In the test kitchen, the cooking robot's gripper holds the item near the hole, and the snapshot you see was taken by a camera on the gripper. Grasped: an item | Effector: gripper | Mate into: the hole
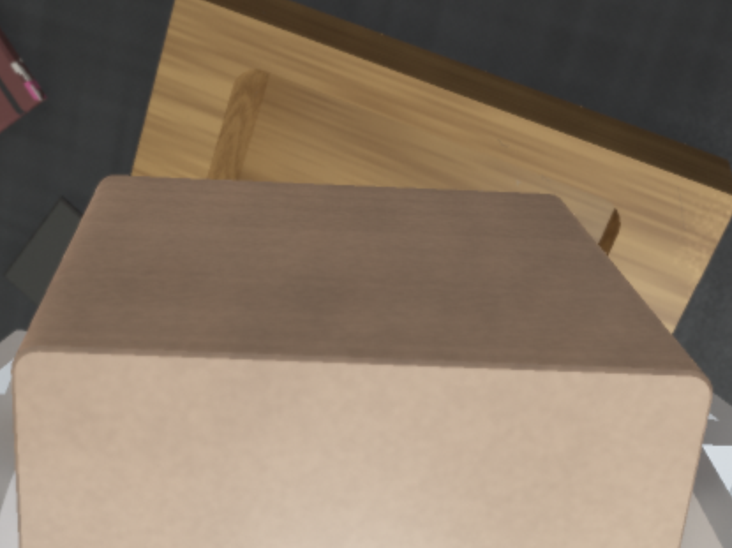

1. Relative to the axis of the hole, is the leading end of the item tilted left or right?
left

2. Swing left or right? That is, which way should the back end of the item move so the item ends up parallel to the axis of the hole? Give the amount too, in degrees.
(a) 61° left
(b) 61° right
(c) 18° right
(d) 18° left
d

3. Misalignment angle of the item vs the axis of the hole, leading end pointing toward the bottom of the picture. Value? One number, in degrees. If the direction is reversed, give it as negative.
-1

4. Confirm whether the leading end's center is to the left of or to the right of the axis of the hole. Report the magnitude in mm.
left, 1.6 mm

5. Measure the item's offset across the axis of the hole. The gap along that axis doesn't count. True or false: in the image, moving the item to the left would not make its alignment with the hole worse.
False

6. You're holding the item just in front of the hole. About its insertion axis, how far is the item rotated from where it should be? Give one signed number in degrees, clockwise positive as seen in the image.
-14°

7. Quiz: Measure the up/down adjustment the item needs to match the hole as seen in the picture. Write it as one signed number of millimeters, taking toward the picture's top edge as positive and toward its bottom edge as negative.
-1.0 mm

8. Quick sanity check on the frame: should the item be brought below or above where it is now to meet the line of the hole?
Below
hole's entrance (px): [389, 239]
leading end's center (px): [325, 304]
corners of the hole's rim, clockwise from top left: [239, 61], [629, 208], [536, 411], [182, 265]
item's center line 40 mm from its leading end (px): [352, 517]
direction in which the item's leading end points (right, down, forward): [-0.02, -0.36, 0.93]
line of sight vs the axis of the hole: 21°
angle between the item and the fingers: 18°
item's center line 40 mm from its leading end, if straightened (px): [189, 494]
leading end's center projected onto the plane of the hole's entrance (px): [377, 230]
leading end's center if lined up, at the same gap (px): [339, 314]
